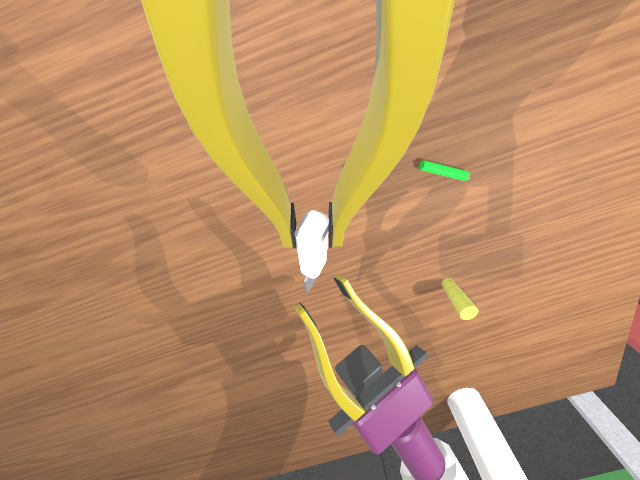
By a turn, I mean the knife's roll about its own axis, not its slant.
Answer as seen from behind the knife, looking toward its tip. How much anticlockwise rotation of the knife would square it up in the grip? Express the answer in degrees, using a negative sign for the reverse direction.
27.4

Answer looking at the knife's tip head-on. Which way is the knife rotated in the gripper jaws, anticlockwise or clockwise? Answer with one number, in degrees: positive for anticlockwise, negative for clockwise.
27.4

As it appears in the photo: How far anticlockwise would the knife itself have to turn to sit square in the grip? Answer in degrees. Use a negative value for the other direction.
27.4
